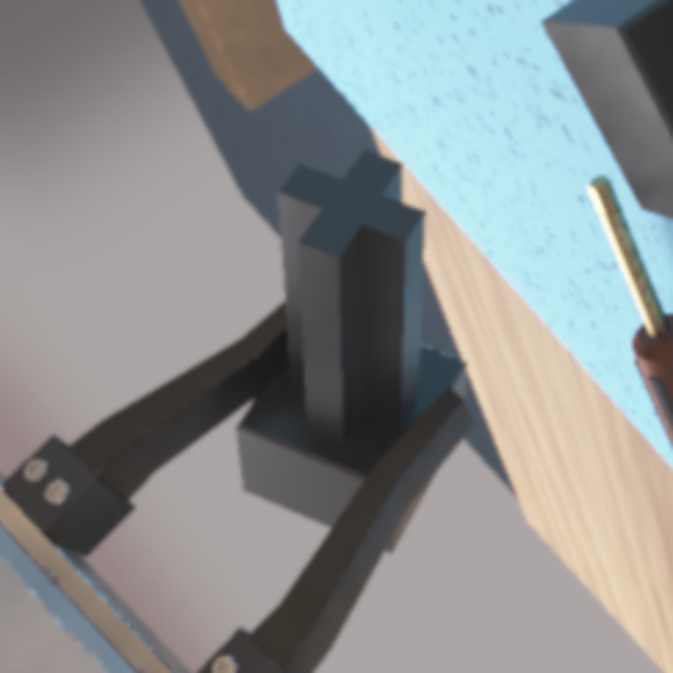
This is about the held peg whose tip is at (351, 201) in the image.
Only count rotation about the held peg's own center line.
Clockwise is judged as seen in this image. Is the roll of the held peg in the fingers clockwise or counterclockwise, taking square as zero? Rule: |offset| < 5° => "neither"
counterclockwise
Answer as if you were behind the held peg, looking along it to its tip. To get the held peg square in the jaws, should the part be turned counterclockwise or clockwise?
counterclockwise
